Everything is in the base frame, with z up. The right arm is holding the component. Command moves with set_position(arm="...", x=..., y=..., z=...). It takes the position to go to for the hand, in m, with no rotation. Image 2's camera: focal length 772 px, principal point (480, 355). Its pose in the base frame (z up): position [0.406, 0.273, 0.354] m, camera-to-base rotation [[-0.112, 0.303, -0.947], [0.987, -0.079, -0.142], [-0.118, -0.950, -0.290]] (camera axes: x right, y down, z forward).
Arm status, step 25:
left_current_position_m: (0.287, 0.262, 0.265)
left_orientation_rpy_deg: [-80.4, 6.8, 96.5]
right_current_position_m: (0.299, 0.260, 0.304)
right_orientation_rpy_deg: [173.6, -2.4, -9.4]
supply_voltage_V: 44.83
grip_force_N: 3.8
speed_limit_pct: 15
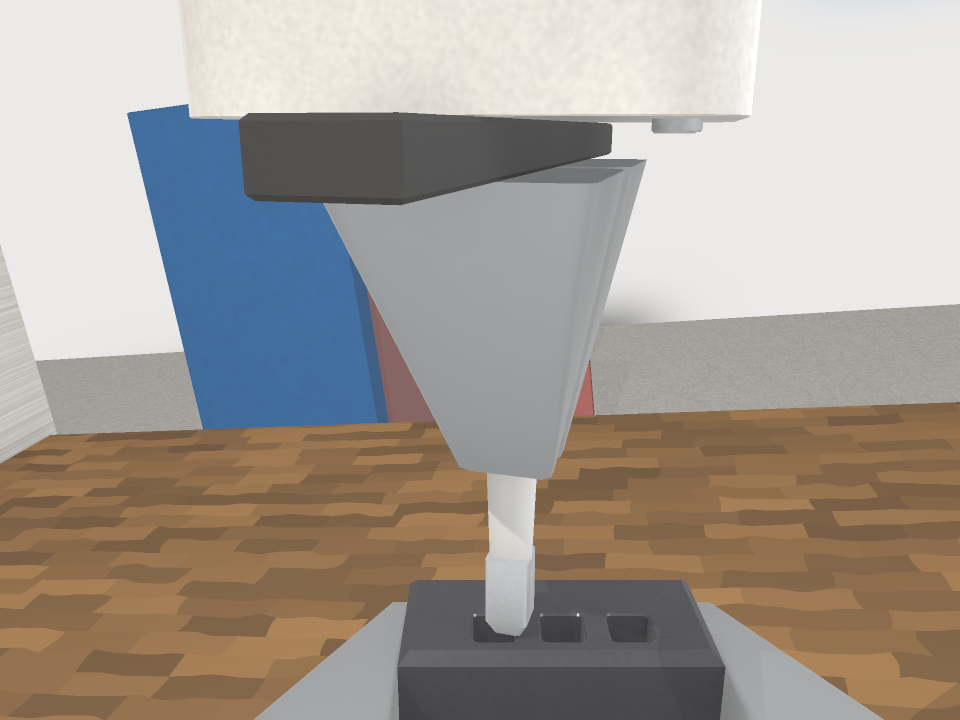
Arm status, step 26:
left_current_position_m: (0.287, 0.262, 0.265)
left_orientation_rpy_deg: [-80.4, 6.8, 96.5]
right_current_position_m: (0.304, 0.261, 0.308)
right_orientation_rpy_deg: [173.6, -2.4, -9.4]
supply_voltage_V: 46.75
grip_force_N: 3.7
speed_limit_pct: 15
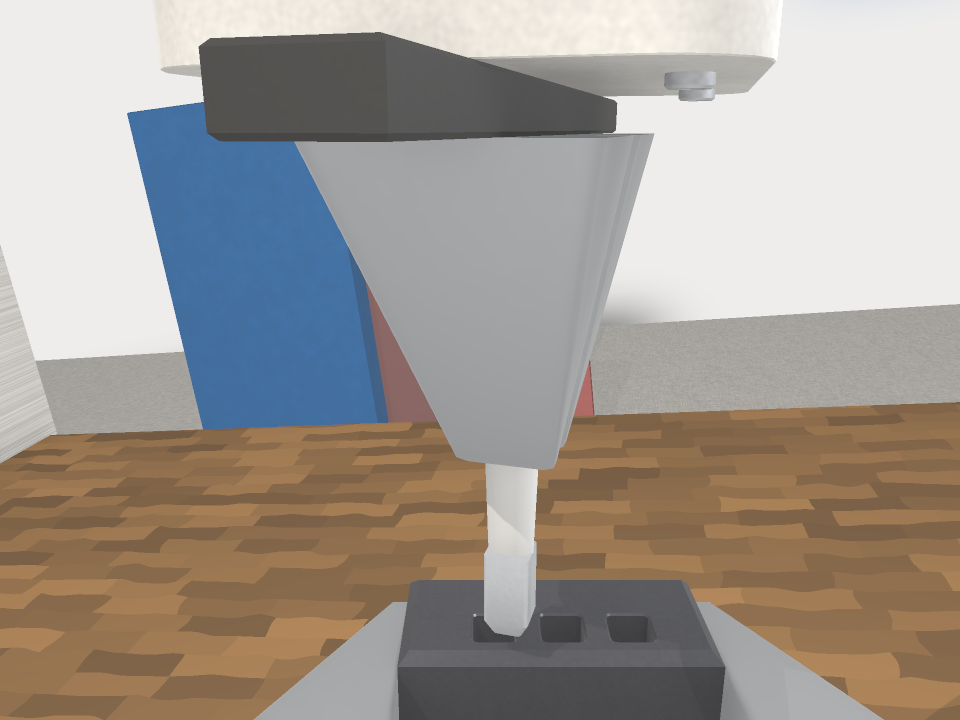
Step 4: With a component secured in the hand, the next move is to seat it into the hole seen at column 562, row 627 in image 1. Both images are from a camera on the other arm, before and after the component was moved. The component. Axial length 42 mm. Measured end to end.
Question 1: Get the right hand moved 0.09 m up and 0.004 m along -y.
set_position(arm="right", x=0.304, y=0.257, z=0.398)
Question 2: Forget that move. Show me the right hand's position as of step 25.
(0.299, 0.260, 0.304)
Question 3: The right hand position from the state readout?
(0.304, 0.261, 0.308)
